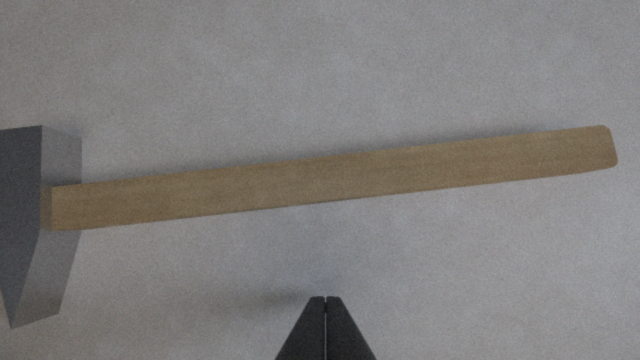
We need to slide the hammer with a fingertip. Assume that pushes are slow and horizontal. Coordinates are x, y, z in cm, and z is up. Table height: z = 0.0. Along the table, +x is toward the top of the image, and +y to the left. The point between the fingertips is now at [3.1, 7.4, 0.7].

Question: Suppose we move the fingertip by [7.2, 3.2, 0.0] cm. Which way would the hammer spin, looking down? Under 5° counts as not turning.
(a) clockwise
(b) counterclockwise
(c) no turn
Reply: b
